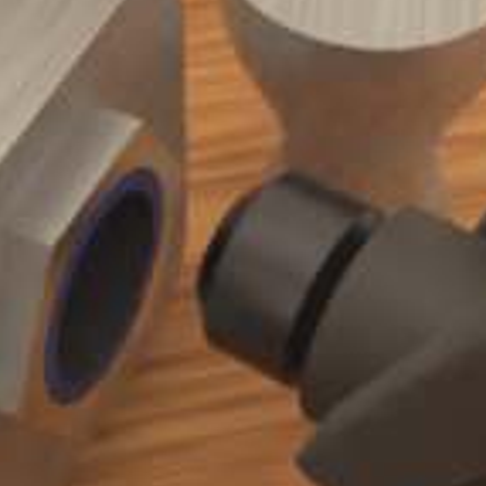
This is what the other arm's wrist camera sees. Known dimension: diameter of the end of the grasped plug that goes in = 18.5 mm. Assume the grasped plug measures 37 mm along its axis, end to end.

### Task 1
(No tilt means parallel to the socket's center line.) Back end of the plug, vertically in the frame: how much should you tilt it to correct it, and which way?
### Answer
7°, up
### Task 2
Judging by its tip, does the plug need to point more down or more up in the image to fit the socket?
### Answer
down
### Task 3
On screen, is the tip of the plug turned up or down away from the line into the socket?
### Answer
up
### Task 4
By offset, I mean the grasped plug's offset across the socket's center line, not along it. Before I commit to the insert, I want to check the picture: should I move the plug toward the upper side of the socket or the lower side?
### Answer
Move it toward the lower side in the picture.
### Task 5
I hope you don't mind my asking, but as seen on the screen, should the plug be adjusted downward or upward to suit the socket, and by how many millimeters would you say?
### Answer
Downward, 7.6 mm
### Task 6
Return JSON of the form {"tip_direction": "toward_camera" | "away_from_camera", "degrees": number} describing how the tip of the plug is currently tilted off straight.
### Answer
{"tip_direction": "away_from_camera", "degrees": 5}
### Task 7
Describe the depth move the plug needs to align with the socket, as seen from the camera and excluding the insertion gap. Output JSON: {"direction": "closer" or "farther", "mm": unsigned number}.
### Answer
{"direction": "closer", "mm": 7.4}
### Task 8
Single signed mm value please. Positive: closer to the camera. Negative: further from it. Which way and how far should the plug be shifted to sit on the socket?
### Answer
7.4
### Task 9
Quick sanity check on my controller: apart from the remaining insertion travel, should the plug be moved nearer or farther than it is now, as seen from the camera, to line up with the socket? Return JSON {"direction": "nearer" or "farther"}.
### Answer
{"direction": "nearer"}
